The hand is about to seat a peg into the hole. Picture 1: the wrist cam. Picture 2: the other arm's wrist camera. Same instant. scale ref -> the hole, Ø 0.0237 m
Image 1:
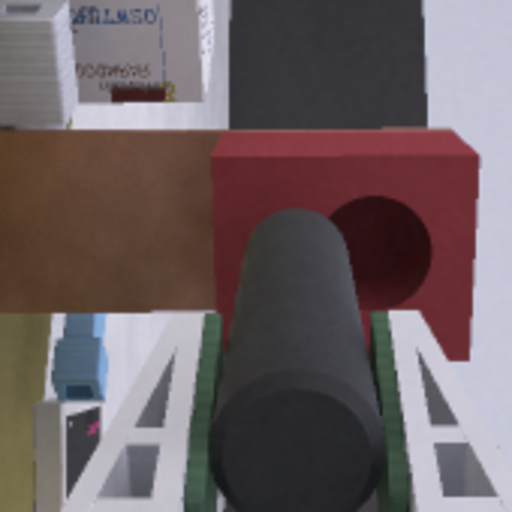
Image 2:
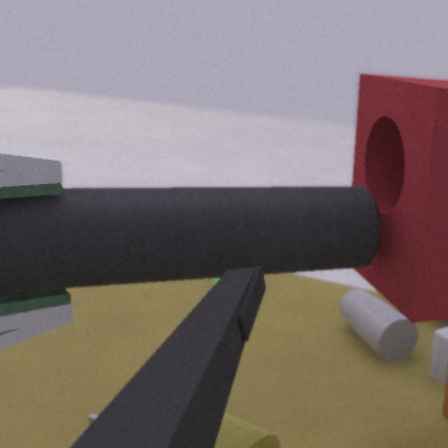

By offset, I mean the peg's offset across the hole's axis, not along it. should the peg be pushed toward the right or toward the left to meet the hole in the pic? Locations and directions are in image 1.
toward the right
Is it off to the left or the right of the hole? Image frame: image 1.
left
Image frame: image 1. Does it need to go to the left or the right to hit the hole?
right
